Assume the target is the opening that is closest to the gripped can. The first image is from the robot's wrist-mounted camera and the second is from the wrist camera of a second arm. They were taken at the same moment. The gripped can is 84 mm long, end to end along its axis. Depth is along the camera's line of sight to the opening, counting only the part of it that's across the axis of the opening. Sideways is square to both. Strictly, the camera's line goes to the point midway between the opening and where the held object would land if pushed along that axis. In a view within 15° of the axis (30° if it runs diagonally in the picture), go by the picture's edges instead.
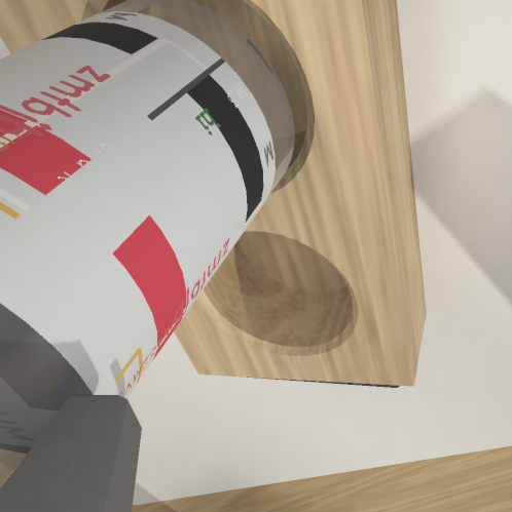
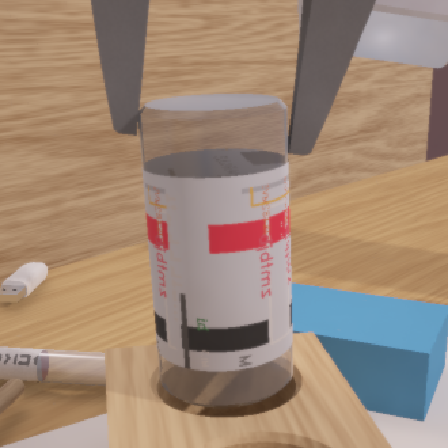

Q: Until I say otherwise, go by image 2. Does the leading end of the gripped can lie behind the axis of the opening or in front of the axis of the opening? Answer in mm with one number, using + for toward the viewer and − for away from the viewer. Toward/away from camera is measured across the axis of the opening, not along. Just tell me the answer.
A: 1
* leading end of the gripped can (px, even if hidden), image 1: (200, 107)
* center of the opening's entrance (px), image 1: (200, 99)
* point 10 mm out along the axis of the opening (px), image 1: (177, 120)
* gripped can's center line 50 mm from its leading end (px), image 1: (27, 258)
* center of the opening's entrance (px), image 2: (226, 378)
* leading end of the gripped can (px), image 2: (227, 377)
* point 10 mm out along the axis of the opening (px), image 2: (226, 349)
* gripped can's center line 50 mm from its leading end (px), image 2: (218, 222)
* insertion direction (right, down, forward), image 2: [-0.01, 0.95, 0.31]
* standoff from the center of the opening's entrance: 1 mm
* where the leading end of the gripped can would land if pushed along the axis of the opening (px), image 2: (227, 380)
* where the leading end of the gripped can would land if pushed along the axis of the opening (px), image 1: (202, 105)
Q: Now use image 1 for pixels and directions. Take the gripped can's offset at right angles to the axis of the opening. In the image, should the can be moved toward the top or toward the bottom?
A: Top
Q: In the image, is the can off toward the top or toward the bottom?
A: Bottom
